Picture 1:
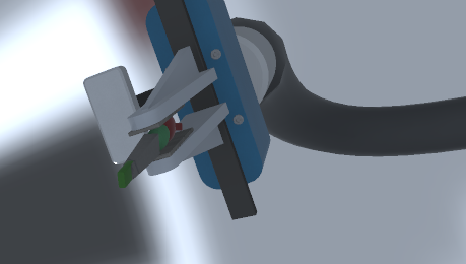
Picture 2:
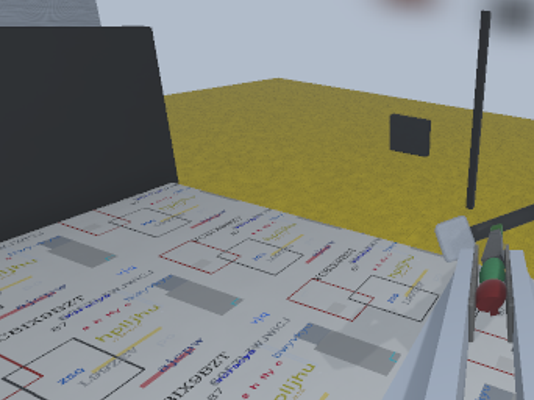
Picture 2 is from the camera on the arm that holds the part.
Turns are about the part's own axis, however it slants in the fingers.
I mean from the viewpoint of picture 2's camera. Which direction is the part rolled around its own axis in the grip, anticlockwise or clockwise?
Anticlockwise

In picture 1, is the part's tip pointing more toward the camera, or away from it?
Toward
